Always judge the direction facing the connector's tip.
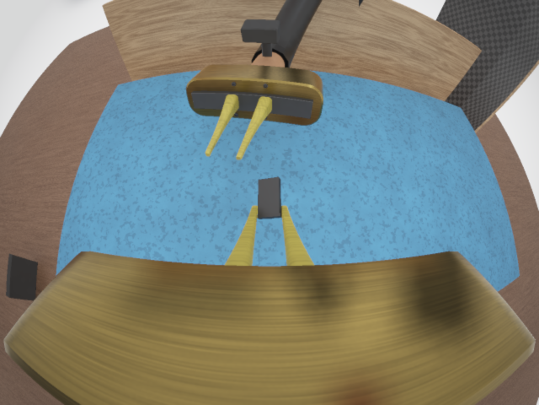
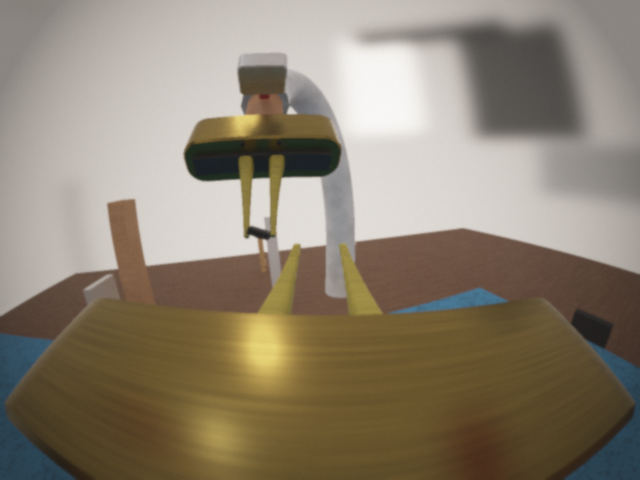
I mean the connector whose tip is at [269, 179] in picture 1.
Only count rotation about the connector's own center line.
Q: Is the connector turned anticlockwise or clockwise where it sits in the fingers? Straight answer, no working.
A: Clockwise
